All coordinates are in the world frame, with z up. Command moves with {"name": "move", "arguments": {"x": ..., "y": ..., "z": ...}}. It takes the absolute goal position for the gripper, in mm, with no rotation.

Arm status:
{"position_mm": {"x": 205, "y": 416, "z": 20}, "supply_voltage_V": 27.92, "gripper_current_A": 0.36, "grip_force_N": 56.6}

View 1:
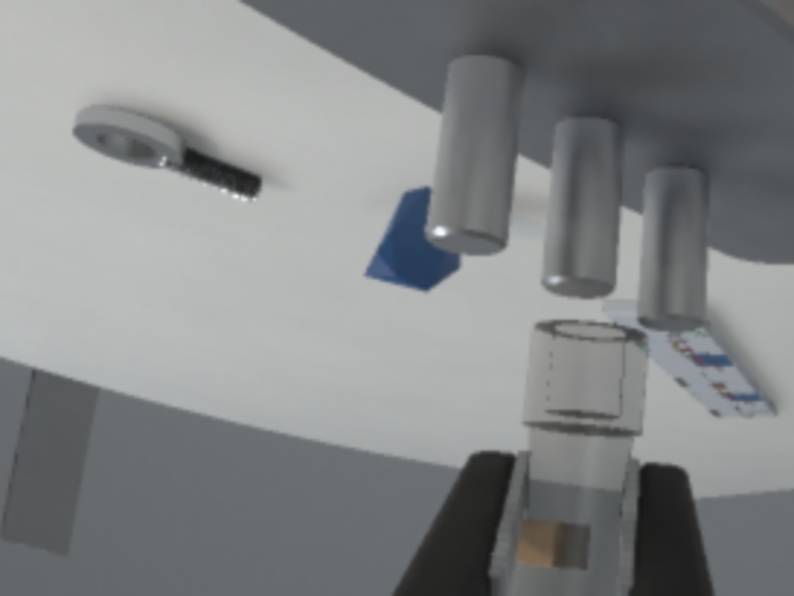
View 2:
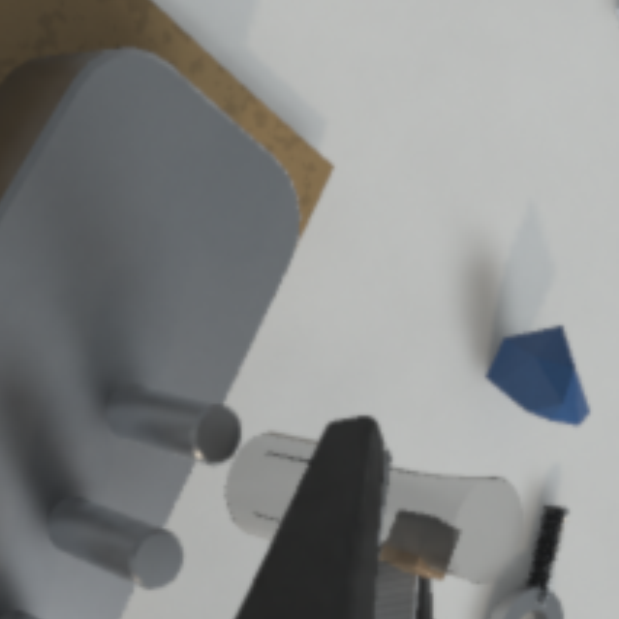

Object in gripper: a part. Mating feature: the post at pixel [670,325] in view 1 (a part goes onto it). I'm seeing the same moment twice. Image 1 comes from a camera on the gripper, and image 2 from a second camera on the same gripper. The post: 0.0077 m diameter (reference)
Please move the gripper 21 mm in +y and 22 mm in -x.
{"name": "move", "arguments": {"x": 183, "y": 437, "z": 20}}
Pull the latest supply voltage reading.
27.92 V
